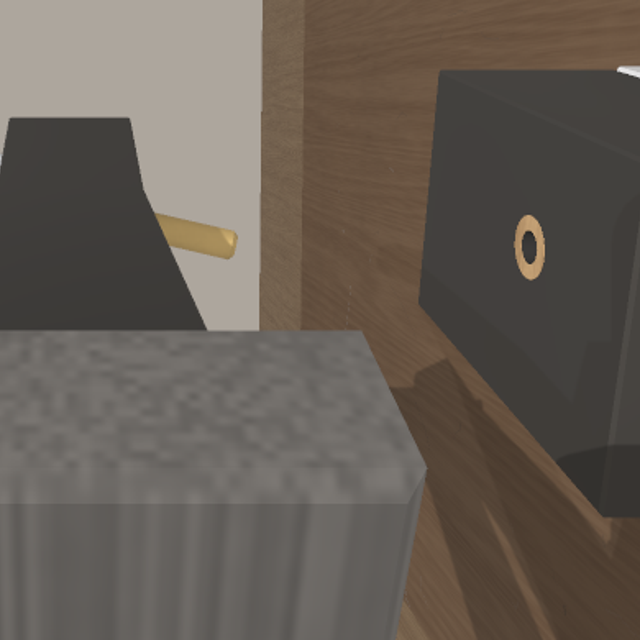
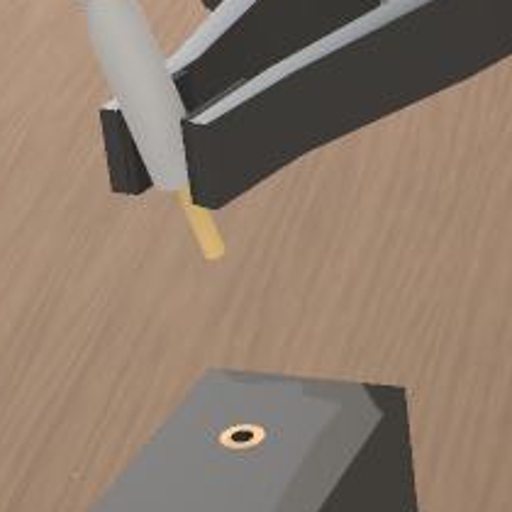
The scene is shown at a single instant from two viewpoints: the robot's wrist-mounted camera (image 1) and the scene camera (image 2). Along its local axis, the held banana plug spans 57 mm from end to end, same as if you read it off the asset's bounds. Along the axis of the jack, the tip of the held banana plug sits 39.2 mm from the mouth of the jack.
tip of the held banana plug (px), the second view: (216, 255)
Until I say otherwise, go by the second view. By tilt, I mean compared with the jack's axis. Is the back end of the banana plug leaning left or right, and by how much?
Left, 13.5°
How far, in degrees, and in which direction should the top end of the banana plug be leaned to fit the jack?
13.5° to the right
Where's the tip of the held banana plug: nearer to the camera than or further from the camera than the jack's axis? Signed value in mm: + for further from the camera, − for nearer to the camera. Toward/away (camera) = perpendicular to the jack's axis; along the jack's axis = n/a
-0.6
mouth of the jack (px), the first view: (529, 247)
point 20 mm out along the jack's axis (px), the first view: (379, 246)
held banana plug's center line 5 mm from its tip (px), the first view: (199, 237)
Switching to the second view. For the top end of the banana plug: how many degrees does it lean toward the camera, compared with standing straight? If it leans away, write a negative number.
+3.6°
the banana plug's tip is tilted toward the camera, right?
no
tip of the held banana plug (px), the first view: (235, 246)
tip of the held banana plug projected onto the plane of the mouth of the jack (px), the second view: (242, 438)
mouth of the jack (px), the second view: (242, 436)
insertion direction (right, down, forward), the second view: [0.08, 0.89, 0.45]
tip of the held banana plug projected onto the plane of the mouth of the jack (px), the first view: (527, 247)
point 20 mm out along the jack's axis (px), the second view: (229, 345)
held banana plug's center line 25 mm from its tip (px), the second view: (167, 142)
